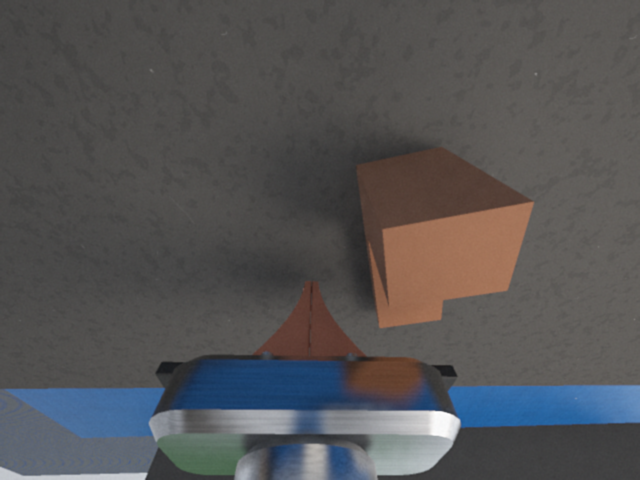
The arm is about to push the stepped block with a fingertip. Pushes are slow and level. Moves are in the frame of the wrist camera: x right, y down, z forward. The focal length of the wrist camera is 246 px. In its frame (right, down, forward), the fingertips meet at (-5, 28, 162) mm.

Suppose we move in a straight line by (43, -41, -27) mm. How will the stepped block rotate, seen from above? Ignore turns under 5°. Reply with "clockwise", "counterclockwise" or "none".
clockwise

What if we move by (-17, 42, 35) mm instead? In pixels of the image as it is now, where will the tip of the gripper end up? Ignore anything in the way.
(291, 328)
